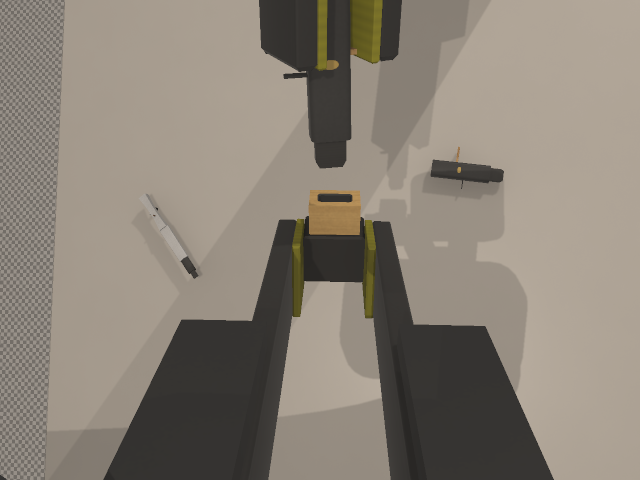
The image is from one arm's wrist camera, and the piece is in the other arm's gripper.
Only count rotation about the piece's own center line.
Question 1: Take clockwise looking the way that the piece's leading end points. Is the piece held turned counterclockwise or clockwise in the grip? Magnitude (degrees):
Clockwise, 20°
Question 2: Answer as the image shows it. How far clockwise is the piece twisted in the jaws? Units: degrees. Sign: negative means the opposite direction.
20
